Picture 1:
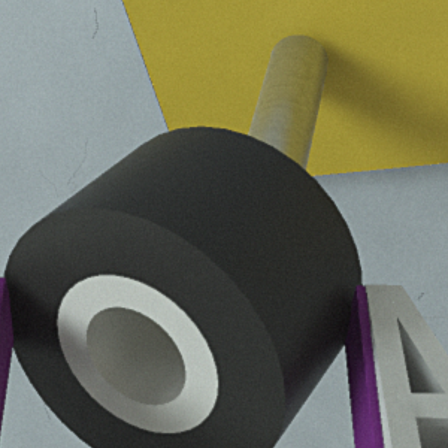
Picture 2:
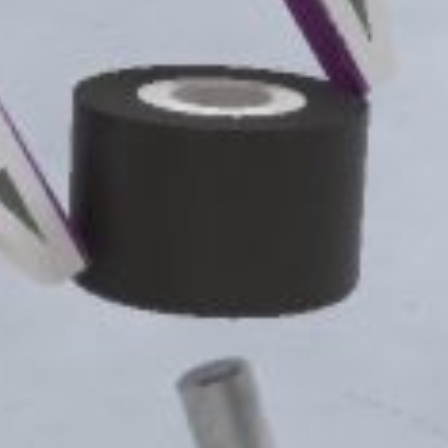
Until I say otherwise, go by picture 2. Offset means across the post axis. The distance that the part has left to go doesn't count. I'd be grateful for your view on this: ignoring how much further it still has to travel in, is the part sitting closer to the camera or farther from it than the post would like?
closer
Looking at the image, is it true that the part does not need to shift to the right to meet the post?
Yes
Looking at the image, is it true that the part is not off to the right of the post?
No
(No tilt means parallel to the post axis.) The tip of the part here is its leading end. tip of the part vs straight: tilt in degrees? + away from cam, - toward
+5°
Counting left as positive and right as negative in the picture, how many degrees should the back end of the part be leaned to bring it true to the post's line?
19°
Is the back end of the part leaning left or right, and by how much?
Right, 19°
